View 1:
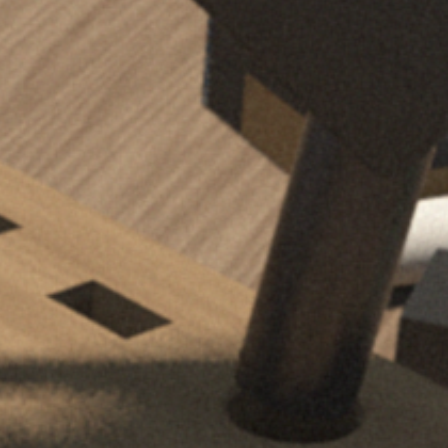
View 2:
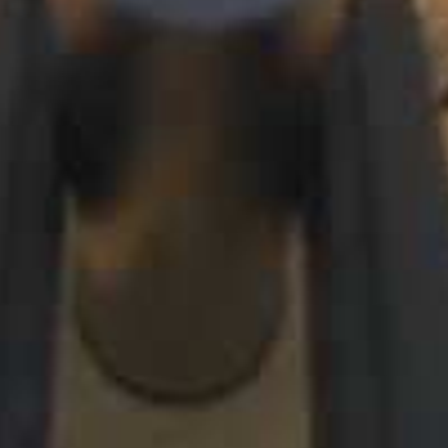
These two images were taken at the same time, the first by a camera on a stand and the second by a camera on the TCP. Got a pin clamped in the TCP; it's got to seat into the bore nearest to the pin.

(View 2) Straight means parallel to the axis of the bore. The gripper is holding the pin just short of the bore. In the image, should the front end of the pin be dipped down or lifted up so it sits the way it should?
up
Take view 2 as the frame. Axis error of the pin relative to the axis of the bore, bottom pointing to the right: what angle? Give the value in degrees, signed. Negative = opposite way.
0
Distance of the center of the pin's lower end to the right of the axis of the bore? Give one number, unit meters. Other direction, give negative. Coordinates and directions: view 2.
0.0000
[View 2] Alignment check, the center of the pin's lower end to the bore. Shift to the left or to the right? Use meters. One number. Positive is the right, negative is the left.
0.0000
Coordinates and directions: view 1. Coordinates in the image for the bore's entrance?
(293, 408)
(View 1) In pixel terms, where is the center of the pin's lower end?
(294, 388)
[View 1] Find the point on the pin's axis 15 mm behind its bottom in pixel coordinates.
(333, 258)
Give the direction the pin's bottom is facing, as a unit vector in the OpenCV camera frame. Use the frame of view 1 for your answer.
[-0.23, 0.87, 0.43]
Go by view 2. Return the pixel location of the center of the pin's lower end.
(178, 295)
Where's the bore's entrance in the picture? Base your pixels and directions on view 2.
(178, 297)
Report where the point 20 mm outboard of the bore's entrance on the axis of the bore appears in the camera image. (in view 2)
(181, 282)
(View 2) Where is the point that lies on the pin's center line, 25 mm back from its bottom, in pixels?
(183, 198)
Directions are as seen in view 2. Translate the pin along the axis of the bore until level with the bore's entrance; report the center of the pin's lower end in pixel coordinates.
(178, 297)
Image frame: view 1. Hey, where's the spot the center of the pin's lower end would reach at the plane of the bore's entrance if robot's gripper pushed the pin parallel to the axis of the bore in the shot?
(292, 408)
